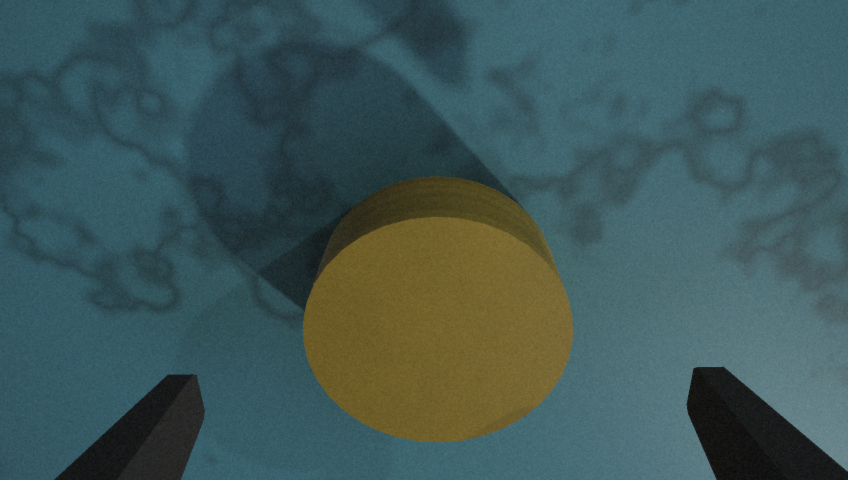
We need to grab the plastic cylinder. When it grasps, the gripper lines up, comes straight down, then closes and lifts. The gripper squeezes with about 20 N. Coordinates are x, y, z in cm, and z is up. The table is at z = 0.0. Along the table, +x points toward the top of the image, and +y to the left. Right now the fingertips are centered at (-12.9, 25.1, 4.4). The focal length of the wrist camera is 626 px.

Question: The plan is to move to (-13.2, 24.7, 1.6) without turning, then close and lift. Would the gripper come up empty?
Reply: No.

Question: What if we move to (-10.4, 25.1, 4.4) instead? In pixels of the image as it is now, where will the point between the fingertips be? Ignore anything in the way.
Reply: (444, 288)

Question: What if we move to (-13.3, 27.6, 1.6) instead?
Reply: (341, 330)

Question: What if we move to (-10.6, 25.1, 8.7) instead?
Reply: (449, 468)

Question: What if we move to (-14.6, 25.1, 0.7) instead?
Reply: (440, 353)
